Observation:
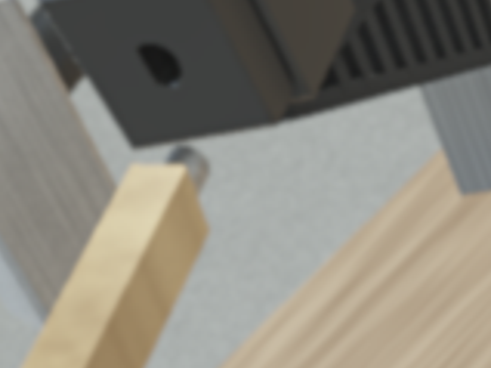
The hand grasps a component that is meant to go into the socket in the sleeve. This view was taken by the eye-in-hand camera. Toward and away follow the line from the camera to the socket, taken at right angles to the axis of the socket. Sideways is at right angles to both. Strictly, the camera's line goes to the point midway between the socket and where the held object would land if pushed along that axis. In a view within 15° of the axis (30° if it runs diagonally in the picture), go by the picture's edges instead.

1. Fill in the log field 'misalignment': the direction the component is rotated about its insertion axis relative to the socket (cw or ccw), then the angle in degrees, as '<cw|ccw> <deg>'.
cw 12
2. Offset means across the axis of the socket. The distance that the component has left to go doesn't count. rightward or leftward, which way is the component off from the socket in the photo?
rightward
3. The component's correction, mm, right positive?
-6.6 mm
